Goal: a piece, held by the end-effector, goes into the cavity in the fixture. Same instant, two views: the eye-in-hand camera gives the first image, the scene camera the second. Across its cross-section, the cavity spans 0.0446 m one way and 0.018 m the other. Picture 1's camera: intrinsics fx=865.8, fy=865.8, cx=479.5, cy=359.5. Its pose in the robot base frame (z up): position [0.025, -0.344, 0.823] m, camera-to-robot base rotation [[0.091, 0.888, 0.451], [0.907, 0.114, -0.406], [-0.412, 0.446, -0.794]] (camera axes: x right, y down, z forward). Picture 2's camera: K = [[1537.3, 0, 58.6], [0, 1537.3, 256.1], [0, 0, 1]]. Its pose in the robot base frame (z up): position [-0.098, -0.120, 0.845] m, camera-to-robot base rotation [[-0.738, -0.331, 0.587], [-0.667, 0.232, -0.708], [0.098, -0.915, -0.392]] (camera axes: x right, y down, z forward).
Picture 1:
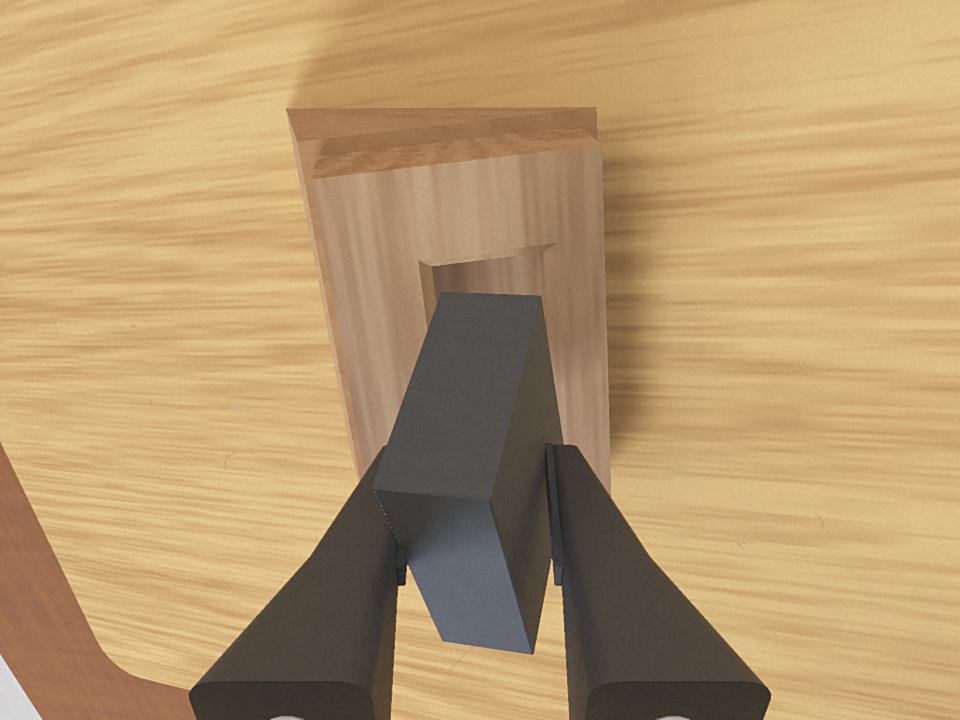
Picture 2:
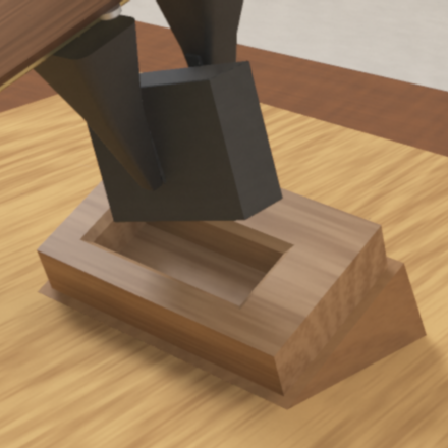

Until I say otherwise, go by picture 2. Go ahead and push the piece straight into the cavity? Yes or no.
No. Tilt the piece's rear end 30° nearer to the camera, pivoting on its leading end. Turn it 3° clockwise, as seen from its rear end. Move the piece 4.7 mm to the left and 5.7 mm further from the camera. Then push it straight in.

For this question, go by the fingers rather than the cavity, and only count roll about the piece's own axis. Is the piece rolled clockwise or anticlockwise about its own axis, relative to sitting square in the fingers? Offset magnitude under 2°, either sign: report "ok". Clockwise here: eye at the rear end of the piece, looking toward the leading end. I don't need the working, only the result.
anticlockwise
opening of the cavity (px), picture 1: (500, 387)
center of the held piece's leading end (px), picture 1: (511, 389)
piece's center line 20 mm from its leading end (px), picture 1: (482, 502)
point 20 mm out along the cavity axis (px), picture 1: (518, 450)
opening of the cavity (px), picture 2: (184, 242)
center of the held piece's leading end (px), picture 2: (196, 211)
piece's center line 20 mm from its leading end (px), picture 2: (174, 128)
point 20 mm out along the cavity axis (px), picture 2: (166, 183)
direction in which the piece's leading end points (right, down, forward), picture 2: [0.27, 0.93, 0.25]
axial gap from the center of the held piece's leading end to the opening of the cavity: 14.5 mm
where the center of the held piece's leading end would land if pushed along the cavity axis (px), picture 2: (208, 253)
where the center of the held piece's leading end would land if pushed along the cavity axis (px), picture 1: (498, 348)

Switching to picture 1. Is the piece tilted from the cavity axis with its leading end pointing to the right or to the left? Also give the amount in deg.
24° right

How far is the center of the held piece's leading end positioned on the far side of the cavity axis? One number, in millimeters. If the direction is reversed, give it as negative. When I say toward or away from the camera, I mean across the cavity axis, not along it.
-7.2
